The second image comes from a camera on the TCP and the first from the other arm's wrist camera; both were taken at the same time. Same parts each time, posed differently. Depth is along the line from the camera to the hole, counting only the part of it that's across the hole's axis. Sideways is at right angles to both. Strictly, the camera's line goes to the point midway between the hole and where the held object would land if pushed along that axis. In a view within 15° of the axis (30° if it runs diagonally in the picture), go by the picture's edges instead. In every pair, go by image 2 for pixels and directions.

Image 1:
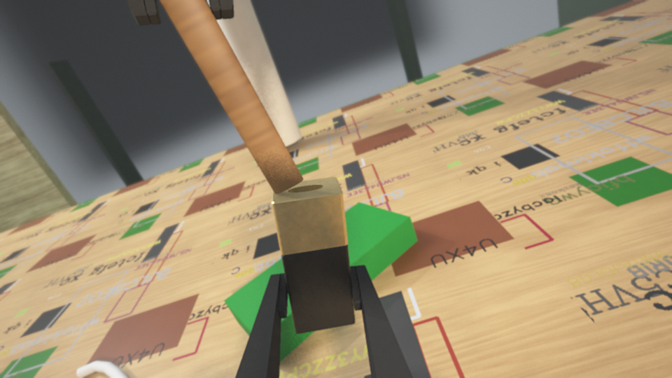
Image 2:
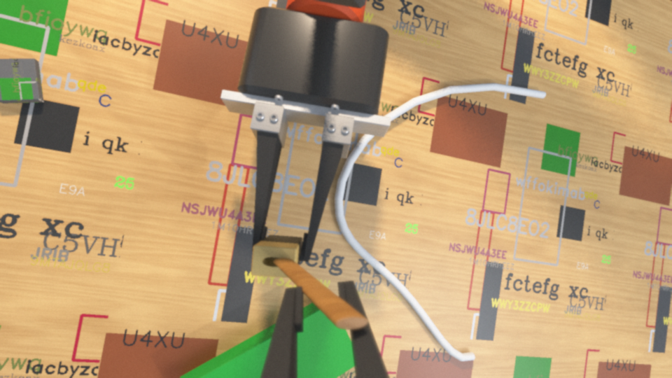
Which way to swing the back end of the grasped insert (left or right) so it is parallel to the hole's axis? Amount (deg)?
19.5° left
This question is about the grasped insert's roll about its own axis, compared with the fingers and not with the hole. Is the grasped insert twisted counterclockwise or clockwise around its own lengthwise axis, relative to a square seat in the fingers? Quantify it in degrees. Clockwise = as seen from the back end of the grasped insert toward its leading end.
10.3° clockwise
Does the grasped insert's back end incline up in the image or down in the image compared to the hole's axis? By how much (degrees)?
2.2° down
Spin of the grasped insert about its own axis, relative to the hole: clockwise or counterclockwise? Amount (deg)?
1.3° counterclockwise
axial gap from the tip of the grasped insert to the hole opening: 2 mm

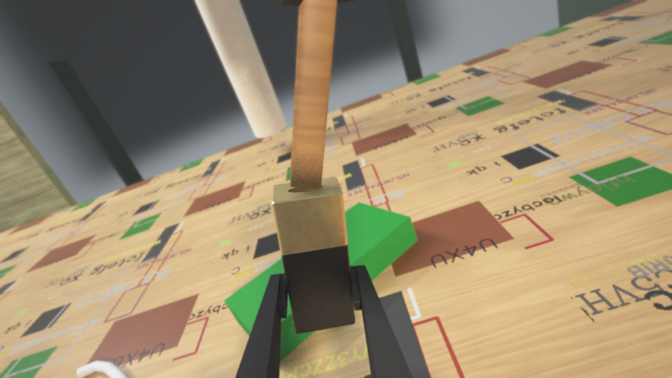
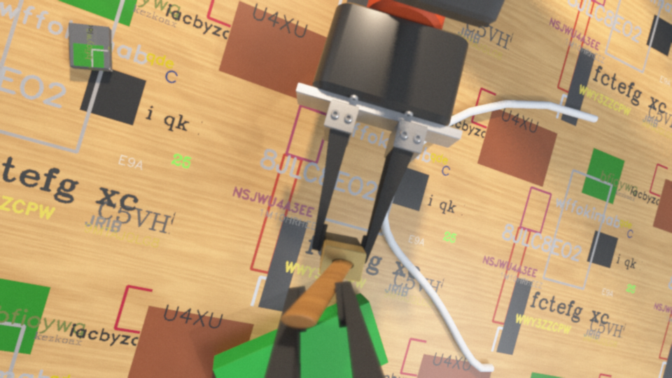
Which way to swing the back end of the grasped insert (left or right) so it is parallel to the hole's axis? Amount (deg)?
11.0° right
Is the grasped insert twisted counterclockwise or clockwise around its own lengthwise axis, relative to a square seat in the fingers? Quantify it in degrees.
9.5° clockwise
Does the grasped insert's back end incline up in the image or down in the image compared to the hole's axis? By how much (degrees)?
1.6° up
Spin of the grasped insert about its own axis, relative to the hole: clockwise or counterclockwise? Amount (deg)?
8.3° counterclockwise
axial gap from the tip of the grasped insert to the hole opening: 1 mm

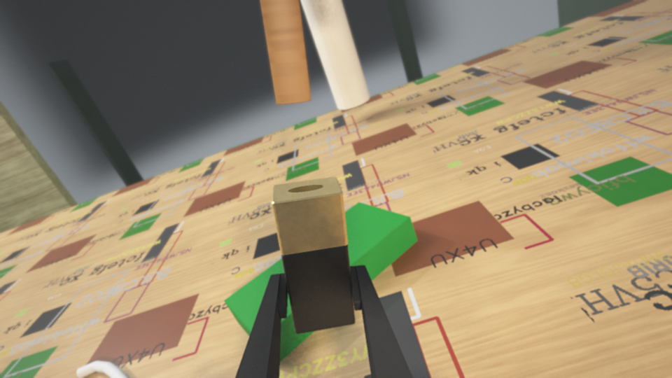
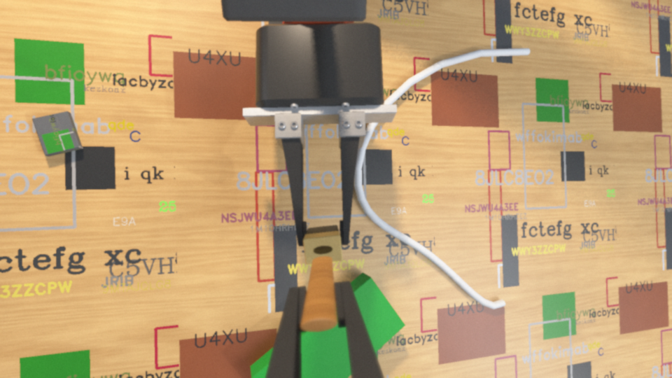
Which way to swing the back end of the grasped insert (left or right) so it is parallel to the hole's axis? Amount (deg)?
0.0°
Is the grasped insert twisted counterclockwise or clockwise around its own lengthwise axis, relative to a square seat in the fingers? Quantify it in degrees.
0.0°
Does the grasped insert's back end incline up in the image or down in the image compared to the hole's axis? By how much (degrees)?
0.0°
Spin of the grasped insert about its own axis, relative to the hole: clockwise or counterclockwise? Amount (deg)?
0.0°
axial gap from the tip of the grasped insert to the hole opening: 26 mm

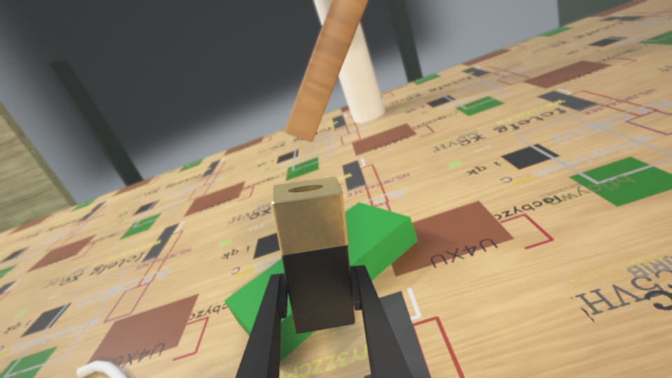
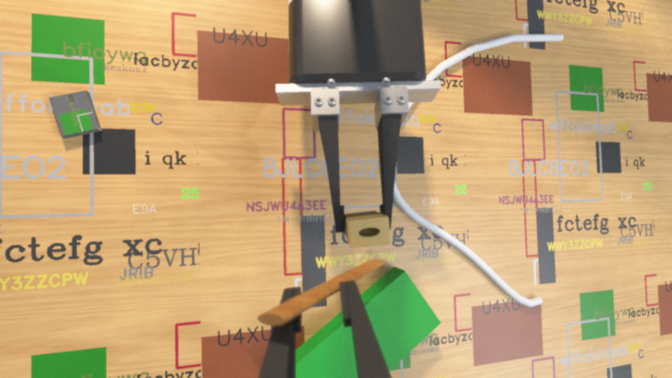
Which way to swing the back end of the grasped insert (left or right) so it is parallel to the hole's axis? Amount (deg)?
27.8° right
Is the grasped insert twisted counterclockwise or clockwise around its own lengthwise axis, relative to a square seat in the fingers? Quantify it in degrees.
0.6° clockwise
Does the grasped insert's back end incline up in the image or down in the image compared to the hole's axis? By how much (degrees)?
0.7° down
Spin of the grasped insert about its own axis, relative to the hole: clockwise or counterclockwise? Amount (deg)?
0.0°
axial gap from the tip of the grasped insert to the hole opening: 13 mm

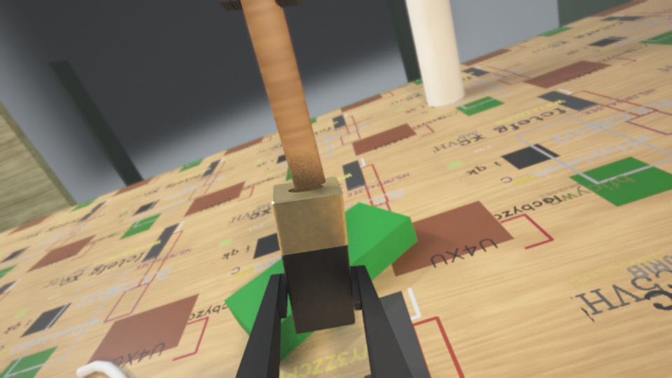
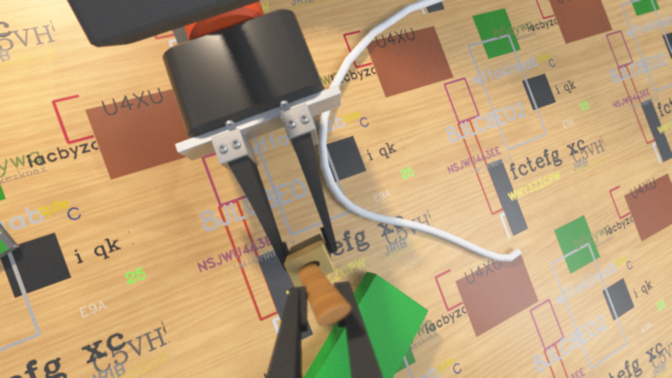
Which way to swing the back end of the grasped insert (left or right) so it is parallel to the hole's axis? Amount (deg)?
6.0° left
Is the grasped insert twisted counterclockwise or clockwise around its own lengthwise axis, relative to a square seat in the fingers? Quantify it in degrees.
18.4° counterclockwise
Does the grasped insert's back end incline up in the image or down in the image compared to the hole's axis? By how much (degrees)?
3.4° up
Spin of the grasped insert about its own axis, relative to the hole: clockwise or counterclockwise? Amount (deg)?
0.9° clockwise
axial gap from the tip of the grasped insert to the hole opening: 1 mm

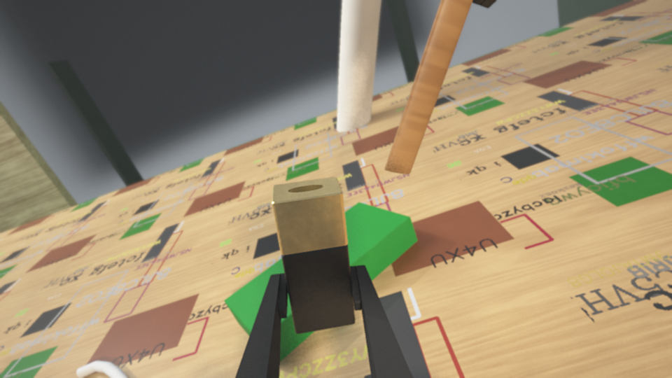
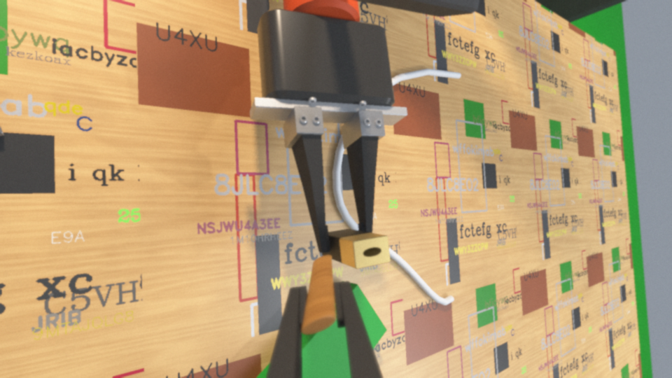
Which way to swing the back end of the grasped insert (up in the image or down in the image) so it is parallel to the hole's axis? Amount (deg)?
9.8° up
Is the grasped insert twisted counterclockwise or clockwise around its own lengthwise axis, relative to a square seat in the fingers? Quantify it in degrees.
16.7° counterclockwise
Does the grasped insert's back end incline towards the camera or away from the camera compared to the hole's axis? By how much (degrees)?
19.1° towards
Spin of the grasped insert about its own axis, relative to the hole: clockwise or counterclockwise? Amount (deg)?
16.7° counterclockwise
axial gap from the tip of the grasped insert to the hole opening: 2 mm
